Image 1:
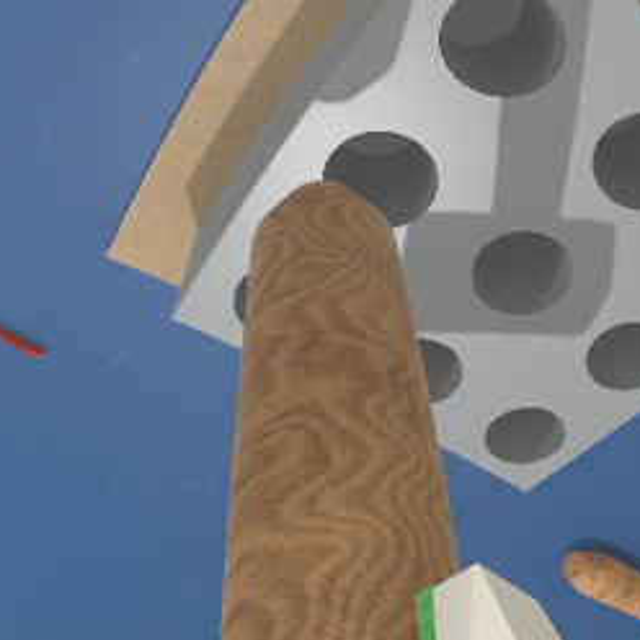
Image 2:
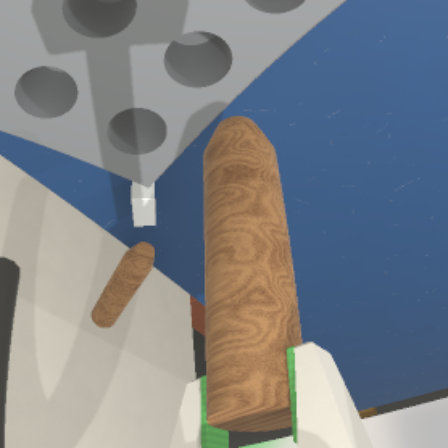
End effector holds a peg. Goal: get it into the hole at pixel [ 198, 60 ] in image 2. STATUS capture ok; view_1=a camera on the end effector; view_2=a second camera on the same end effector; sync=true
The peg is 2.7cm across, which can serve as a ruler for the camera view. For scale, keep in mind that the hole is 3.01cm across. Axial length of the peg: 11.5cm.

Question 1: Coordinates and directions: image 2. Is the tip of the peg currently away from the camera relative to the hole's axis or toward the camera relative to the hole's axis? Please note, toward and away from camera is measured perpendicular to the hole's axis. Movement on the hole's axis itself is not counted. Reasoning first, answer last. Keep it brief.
Image 2: tip at (237, 132), hole at (198, 60)
Image 1: tip at (321, 216), hole at (380, 181)
Let g be the gap along the axis, d the offset away from image 2's camera, and s the offset to the right in image 2
s ≈ 10.1 mm
In image 2 it looks 31.4 mm out along the axis: 0.44 g + 0.89 d - 0.05 s = 31.4
In image 1 it looks 6.5 mm out along the axis: 0.44 g - 0.88 d + 0.15 s = 6.5
Solving: g = 41.7 mm, d = 15.2 mm
Final answer: away
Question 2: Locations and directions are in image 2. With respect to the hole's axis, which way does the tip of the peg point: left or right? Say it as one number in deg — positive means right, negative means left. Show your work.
Tip at (237, 132)
50 mm back along its center line: (245, 225)
If it were straight, that would be at (255, 221)
The difference has a component of 10.6 px left
At about 3.07 px/mm, that's 10.6 / 3.07 = 3.5 mm
Its back end leans asin(3.5 / 50) = 4° that way, so its tip points right
Final answer: 4
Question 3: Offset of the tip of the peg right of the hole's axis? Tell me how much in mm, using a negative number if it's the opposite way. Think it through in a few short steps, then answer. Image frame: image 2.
Tip at (237, 132), hole at (198, 60)
Gap along the axis ≈ 41.5 mm
Pushed straight in, it lands at (225, 83)
Its miss has a component of 22.5 px right
Scale that way ≈ 2.24 px/mm
Offset = 22.5 / 2.24 = 10.0 mm
Final answer: 10.0
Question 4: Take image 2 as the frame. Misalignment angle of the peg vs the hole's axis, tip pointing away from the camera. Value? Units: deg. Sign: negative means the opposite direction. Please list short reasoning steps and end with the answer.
Tip at (237, 132)
50 mm back along its center line: (245, 225)
If it were straight, that would be at (255, 221)
The difference has a component of 2.9 px away from the camera
At about 2.01 px/mm, that's 2.9 / 2.01 = 1.4 mm
Its back end leans asin(1.4 / 50) = 2° that way, so its tip points toward the camera
Final answer: -2
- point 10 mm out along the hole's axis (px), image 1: (381, 198)
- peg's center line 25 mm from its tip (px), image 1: (325, 277)
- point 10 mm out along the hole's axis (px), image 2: (199, 69)
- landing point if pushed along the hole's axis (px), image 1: (326, 140)
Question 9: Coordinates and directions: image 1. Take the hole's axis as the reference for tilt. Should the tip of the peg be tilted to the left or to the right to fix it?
The tip should be tilted to the right.
